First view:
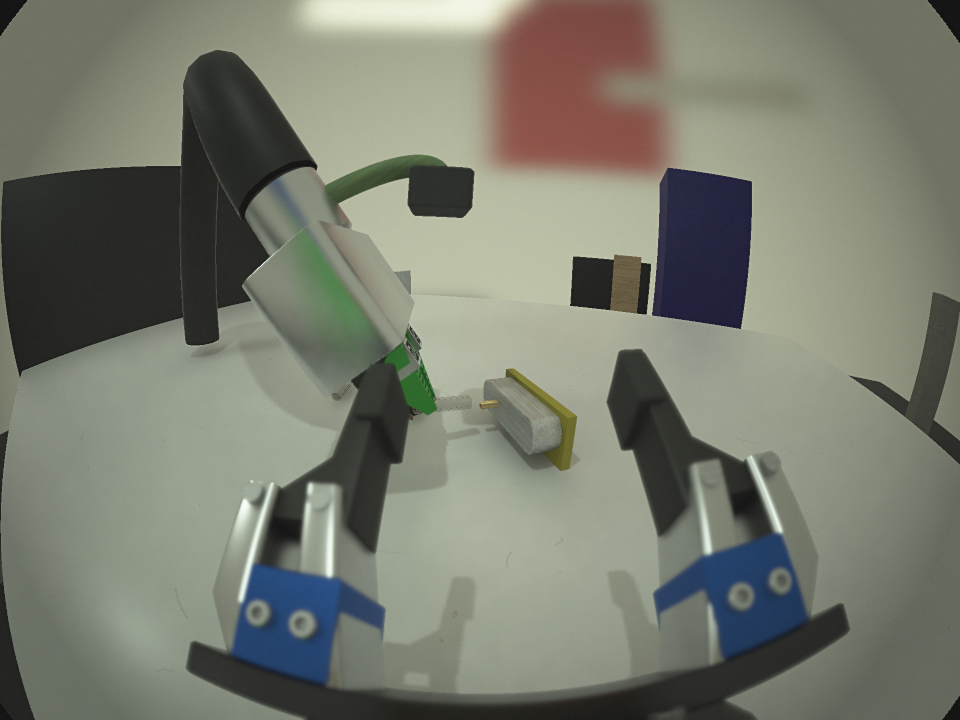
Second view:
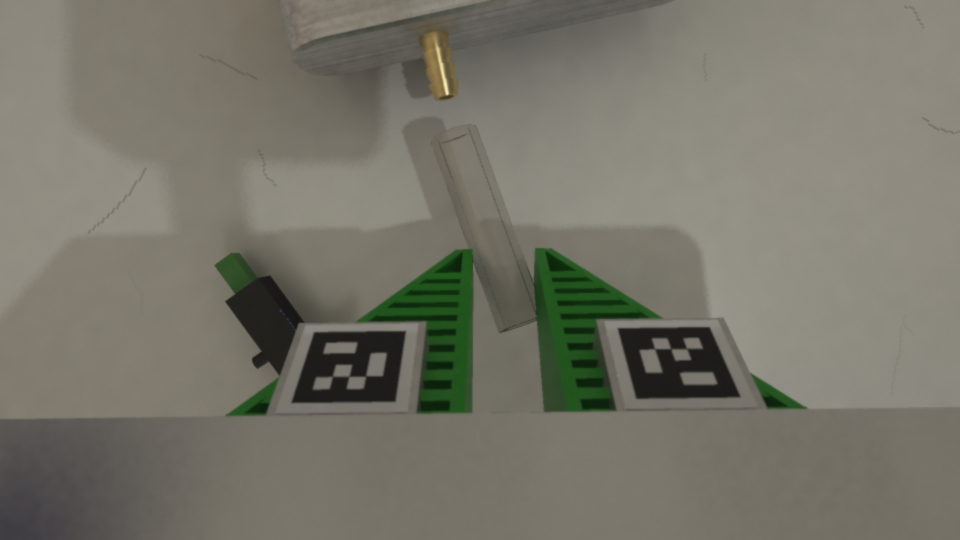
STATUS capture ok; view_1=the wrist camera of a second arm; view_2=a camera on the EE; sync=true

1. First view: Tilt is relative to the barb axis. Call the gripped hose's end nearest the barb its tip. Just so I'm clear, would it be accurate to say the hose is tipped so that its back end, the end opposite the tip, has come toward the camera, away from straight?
Yes
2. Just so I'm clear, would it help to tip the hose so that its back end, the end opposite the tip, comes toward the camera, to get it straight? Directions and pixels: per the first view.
No
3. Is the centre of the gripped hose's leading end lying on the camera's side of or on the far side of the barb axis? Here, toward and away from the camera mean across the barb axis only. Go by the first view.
Camera's side
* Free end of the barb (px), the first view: (480, 405)
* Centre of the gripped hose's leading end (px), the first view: (469, 401)
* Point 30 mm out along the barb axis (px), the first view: (437, 411)
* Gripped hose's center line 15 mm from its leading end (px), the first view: (448, 403)
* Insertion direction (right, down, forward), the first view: [0.94, -0.09, 0.31]
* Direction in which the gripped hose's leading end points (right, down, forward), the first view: [0.89, -0.04, 0.46]
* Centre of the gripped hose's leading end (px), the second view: (453, 134)
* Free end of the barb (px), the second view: (446, 97)
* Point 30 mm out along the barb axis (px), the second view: (479, 245)
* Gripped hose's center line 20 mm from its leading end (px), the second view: (488, 231)
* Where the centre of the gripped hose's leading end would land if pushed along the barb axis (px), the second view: (444, 93)
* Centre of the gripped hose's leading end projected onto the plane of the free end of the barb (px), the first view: (480, 400)
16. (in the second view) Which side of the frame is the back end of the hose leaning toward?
Right
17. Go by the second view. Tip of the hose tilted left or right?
Left
